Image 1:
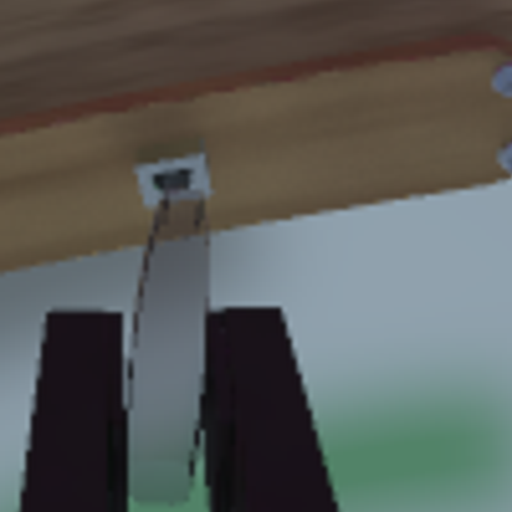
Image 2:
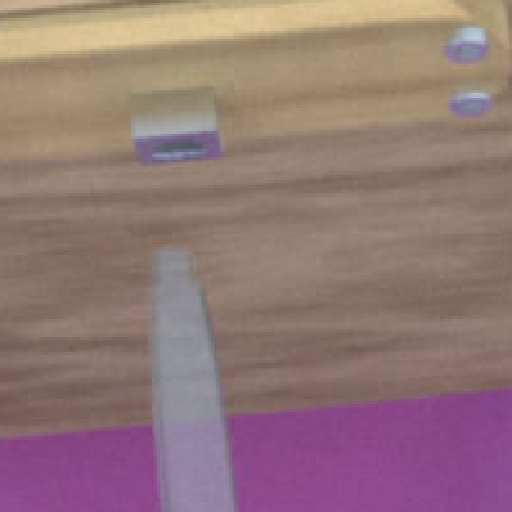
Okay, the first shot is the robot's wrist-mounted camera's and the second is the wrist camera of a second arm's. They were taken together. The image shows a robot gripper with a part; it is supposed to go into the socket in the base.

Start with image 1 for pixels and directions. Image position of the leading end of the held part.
[183, 195]
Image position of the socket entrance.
[174, 181]
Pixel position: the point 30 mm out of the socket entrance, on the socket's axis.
[174, 291]
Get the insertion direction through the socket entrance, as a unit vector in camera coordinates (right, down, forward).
[-0.11, -0.63, 0.77]
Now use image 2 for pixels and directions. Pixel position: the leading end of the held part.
[172, 253]
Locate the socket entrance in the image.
[179, 148]
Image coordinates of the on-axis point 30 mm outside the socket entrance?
[192, 371]
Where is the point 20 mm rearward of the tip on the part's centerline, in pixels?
[188, 405]
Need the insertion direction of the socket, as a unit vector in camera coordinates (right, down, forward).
[-0.09, -0.95, 0.30]
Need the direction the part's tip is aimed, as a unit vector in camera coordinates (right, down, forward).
[-0.13, -0.96, 0.25]
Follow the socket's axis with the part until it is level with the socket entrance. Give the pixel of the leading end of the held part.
[166, 165]
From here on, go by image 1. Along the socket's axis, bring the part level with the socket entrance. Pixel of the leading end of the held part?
[182, 155]
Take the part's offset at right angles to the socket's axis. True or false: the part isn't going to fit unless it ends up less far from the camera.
False
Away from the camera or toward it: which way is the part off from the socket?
toward
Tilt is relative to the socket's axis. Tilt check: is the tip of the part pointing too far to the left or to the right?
right
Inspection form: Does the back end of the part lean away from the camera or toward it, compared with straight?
The back end leans 2.6° toward the camera.
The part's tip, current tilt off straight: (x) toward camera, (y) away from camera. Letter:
y
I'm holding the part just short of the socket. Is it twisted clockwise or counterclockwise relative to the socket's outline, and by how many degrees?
Clockwise, 12.6 degrees.
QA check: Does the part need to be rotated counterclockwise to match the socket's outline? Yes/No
Yes
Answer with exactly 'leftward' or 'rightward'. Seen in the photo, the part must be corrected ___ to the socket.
leftward
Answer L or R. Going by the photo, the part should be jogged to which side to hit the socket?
L
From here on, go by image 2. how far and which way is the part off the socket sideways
1.6 mm left
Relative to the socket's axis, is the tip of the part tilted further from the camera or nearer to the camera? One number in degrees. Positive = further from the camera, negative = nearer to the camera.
-2.8
